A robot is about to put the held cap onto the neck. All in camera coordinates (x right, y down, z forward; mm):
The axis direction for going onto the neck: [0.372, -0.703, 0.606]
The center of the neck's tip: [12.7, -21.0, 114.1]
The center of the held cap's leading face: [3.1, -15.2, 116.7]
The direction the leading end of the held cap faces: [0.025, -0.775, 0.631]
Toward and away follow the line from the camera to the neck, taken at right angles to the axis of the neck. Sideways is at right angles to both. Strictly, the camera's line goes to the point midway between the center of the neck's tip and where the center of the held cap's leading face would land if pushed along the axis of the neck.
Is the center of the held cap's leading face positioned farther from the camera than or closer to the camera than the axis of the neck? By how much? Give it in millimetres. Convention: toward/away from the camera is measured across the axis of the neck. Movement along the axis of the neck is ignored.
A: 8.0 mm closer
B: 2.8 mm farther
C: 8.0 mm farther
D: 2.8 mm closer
C
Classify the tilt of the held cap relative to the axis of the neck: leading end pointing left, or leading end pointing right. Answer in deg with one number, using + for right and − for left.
-20
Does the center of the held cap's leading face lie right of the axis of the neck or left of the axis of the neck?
Left
